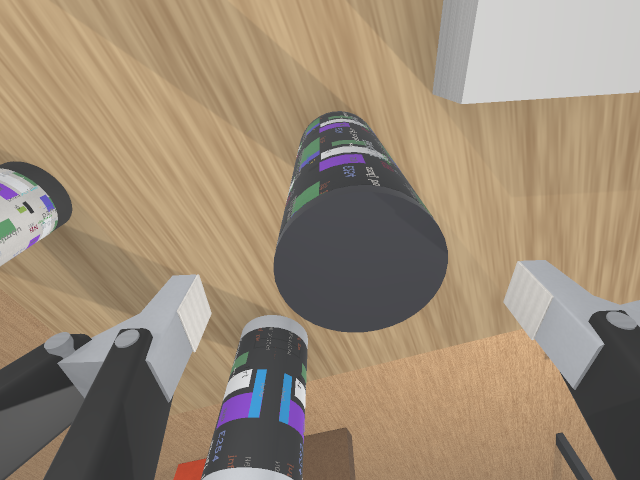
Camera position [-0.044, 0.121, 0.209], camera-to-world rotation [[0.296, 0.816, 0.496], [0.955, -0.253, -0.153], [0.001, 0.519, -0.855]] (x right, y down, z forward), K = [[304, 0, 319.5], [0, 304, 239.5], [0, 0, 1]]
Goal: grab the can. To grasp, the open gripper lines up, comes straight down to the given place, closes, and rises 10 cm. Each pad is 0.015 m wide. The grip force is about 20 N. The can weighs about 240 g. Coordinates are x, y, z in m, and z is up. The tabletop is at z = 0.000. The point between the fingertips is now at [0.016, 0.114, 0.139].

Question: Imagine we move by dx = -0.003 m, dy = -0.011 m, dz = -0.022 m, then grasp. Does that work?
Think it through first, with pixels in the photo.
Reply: Open fingertips: [193, 255] and [442, 244]
Their height above the table: 0.117 m
Way in: clear.
The fingers overlap it by 0.017 m from their tips.
Width at the pads: 0.054 m
Once gripped, the pads press on it about 5° from head-on.
Weight: about 240 g
Center of mass: [344, 189], 0.002 m horizontally from the middle of where it's gripped
The pads can hold that.
Answer: Yes.

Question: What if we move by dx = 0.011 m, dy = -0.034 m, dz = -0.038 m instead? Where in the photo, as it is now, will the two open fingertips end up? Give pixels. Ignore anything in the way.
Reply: [177, 273] and [381, 264]

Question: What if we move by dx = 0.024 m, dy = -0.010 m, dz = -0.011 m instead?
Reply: [221, 327] and [462, 318]
